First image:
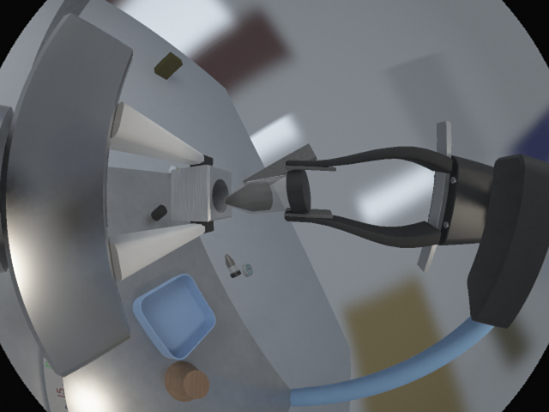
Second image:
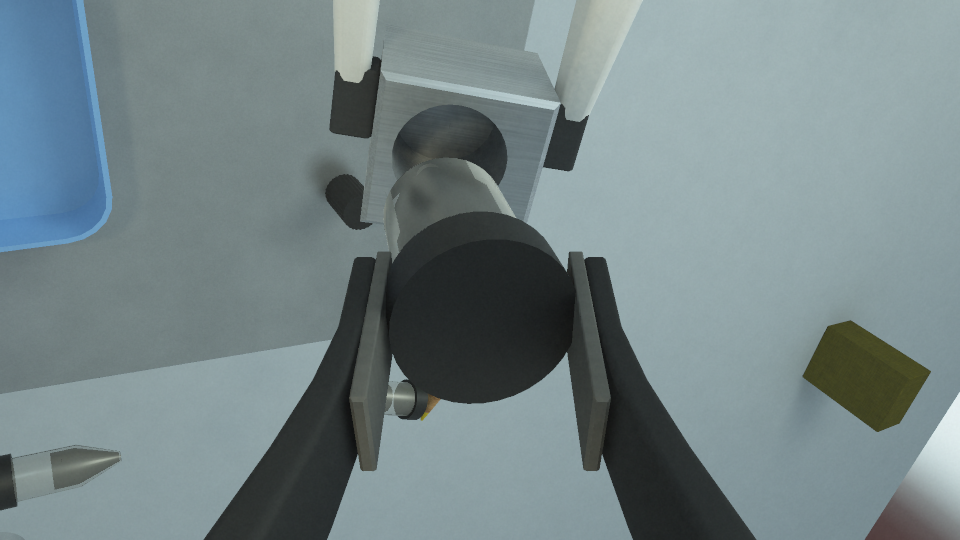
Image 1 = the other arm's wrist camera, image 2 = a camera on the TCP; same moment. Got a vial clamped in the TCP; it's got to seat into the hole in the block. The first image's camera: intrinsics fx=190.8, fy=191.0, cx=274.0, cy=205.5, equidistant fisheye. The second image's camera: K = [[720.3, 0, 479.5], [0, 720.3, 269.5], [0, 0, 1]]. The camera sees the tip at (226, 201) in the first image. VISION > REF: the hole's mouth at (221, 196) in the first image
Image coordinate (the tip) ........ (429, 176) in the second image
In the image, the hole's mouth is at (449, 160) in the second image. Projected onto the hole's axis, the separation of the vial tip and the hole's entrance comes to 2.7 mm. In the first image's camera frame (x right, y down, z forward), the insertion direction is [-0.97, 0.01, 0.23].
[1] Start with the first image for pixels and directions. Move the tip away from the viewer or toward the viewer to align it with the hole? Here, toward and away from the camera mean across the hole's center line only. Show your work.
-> The first image: tip at (226, 201), hole at (221, 196)
The second image: tip at (429, 176), hole at (449, 160)
Let g be the gap along the axis, d the offset away from the first image's camera, and s the offset downward in the first image
s ≈ 4.2 mm
In the first image it looks 4.0 mm out along the axis: 0.87 g + 0.49 d - 0.01 s = 4.0
In the second image it looks 3.2 mm out along the axis: 0.43 g + 0.88 d - 0.23 s = 3.2
Solving: g = 2.7 mm, d = 3.4 mm
Final answer: Toward
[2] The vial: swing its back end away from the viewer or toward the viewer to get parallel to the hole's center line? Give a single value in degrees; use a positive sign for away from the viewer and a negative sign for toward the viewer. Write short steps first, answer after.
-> If it were straight, the vial would be seen about 62° from end-on
It's seen about 56° from end-on
Its back end leans 62 - 56 = 6° toward the viewer, so its tip points away from the viewer
Final answer: 6
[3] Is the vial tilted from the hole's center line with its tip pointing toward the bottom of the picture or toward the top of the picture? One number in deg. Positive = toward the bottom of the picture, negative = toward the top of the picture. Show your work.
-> Tip at (226, 201)
50 mm back along its center line: (287, 192)
If it were straight, that would be at (290, 199)
The difference has a component of 7.3 px toward the top of the picture
At about 1.45 px/mm, that's 7.3 / 1.45 = 5.0 mm
Its back end leans asin(5.0 / 50) = 6° that way, so its tip points toward the bottom of the picture
Final answer: 6
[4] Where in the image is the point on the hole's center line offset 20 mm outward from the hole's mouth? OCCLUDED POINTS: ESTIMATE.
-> (244, 195)
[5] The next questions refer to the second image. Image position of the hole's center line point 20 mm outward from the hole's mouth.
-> (454, 202)
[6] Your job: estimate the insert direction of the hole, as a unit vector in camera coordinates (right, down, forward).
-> [-0.08, -0.56, 0.83]
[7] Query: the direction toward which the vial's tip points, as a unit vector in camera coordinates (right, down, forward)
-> [-0.20, -0.47, 0.86]
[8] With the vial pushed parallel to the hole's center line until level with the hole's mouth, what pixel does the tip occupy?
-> (429, 171)
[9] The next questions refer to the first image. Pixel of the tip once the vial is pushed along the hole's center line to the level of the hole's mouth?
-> (223, 201)
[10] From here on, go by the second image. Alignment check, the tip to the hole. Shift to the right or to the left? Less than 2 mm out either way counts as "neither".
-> Right
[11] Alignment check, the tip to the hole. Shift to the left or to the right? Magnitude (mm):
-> 4.8 mm right
